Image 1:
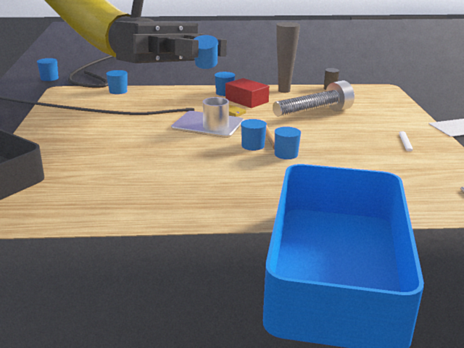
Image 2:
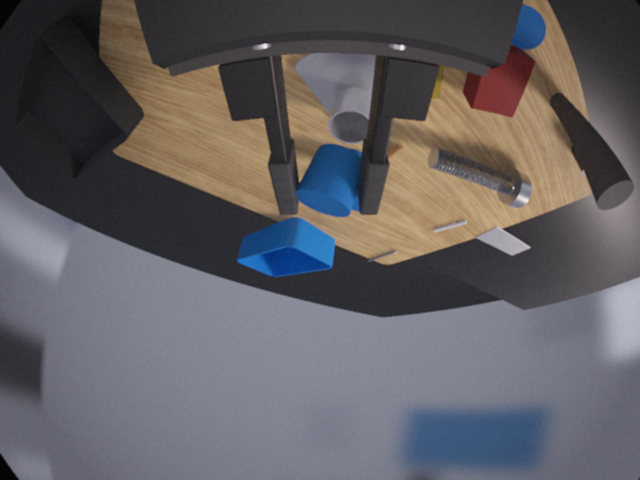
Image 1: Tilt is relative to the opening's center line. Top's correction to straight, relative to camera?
18.1° away from the camera.
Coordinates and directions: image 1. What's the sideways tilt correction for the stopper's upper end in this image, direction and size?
Right, 2.6°
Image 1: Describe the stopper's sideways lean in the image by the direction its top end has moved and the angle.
Left, 2.6°
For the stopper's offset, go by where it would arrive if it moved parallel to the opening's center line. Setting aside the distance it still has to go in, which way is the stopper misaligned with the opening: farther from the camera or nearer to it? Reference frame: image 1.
Farther
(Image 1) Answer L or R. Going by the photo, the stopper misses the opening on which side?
L
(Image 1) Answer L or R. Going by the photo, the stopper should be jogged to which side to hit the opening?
R
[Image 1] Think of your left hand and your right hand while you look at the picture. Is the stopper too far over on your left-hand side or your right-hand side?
It's too far over on the left-hand side.
